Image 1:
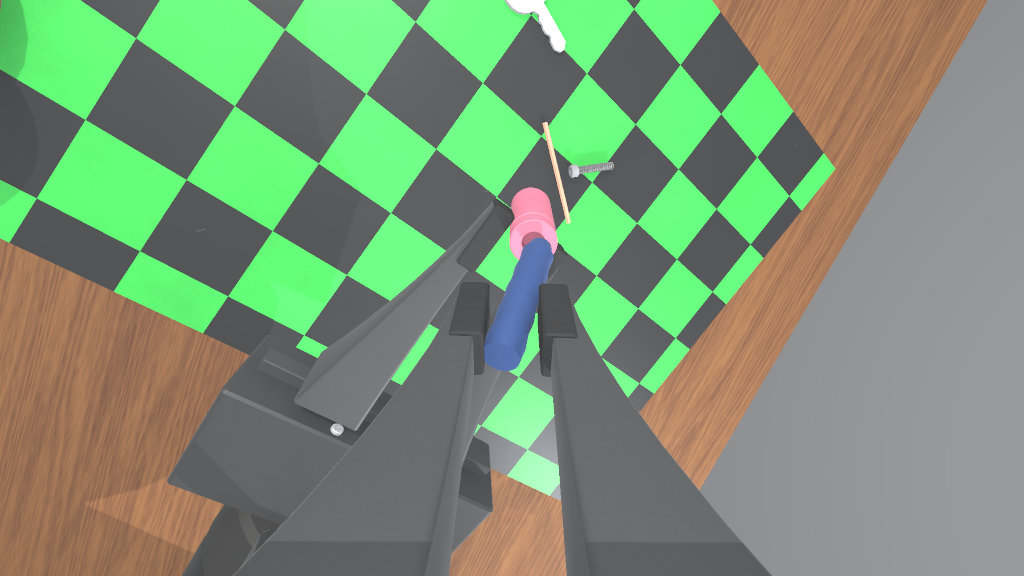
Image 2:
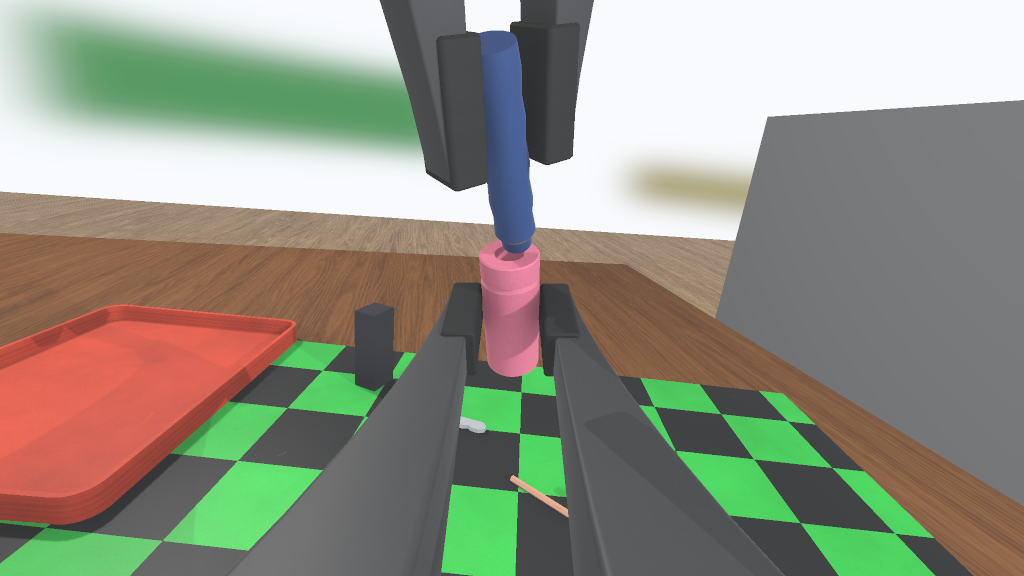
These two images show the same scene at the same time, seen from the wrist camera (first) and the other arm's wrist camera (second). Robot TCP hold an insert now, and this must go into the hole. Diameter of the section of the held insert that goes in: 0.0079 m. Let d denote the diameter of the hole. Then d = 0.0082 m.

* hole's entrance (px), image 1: (533, 242)
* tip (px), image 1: (540, 247)
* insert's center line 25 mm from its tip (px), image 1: (523, 292)
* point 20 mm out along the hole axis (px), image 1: (535, 268)
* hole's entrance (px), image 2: (509, 253)
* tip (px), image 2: (516, 243)
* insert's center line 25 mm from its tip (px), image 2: (506, 165)
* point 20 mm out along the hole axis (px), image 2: (507, 182)
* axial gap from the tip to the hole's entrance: 0.25 cm
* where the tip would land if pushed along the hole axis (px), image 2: (517, 251)
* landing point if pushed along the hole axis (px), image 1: (540, 244)
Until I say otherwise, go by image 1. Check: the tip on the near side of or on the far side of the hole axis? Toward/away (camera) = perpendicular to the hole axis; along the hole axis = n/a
far side
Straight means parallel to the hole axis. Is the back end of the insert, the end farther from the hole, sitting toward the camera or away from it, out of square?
Away from it
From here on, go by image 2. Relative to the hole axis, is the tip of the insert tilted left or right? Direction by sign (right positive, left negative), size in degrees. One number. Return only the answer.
+5
